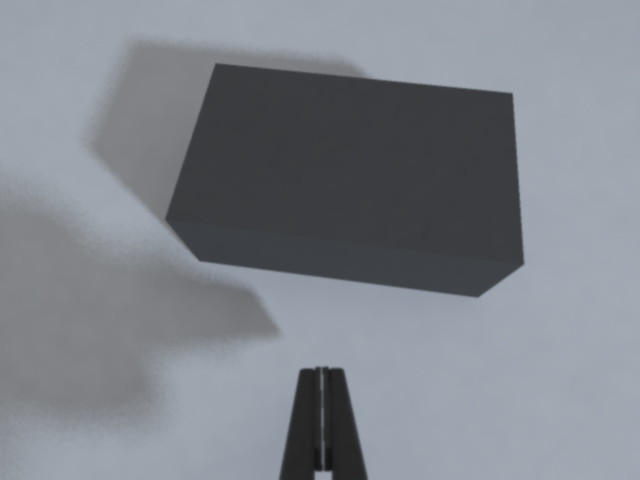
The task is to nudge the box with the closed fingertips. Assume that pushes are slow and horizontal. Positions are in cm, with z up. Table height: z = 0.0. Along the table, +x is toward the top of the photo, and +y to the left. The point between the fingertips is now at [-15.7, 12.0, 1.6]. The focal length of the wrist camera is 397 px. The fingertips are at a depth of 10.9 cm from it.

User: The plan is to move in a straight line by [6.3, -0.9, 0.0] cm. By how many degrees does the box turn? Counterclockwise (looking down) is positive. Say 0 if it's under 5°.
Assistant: 0

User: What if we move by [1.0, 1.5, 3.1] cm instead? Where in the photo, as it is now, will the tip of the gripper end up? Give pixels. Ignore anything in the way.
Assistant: [251, 315]
